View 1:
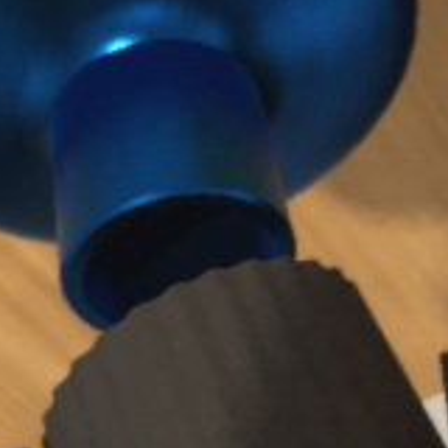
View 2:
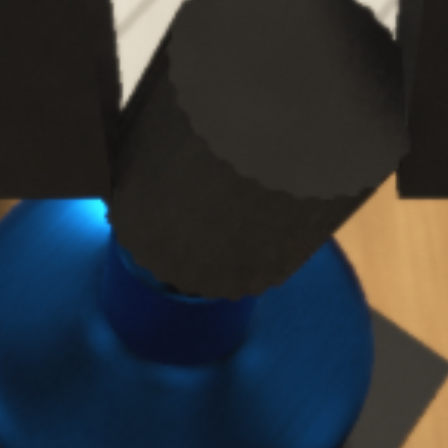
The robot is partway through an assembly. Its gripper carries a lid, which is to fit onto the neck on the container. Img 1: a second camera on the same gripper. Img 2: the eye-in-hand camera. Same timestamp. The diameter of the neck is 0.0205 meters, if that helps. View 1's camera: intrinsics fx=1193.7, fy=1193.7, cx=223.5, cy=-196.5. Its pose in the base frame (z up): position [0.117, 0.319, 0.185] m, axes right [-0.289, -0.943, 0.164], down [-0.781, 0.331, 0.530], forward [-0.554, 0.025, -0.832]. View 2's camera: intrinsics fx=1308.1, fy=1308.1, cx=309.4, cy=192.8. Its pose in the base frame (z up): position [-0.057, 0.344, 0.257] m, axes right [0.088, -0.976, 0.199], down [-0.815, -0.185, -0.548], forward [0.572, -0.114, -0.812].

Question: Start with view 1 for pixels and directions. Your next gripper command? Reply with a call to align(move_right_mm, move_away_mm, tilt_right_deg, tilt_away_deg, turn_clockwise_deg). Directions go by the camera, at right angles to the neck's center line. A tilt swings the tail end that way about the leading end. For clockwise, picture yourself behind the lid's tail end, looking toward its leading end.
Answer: align(-1.0, -0.6, -12, -2, 0)
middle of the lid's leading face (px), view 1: (209, 377)
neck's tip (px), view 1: (180, 272)
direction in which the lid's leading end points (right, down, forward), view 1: [-0.38, -0.51, 0.77]
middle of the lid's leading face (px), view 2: (211, 191)
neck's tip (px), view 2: (195, 227)
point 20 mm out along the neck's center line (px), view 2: (218, 132)
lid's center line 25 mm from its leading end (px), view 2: (292, 84)
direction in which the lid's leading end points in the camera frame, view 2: [-0.39, 0.43, 0.81]
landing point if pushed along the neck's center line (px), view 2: (201, 234)
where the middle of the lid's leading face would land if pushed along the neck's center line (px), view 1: (192, 274)
